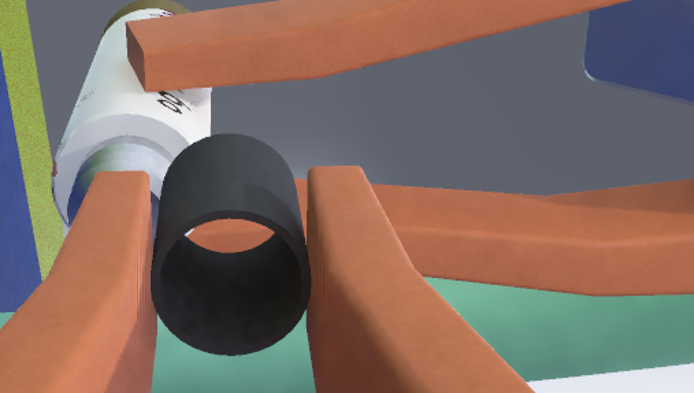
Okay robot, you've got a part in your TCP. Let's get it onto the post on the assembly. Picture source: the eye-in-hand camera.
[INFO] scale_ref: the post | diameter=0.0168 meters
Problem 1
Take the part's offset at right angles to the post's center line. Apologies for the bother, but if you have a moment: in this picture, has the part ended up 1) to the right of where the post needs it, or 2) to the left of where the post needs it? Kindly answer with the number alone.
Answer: 1
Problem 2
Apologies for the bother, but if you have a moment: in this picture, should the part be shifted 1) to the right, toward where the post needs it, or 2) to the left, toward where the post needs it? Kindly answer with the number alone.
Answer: 2
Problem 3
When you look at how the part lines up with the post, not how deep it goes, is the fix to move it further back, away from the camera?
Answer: Yes
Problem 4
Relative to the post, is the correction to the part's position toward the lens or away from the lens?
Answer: Away from the lens
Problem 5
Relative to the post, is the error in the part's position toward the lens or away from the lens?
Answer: Toward the lens
